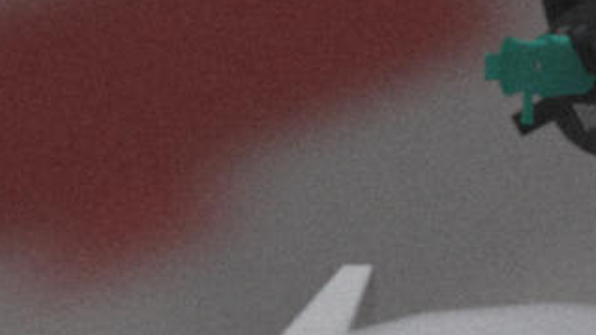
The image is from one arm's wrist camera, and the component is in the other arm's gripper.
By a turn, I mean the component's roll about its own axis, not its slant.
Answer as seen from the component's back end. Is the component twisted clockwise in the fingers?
No

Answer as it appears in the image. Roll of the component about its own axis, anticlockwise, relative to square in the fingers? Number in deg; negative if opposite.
-29

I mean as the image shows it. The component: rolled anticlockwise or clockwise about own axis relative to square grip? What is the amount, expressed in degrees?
29° clockwise

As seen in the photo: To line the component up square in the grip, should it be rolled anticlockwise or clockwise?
Anticlockwise
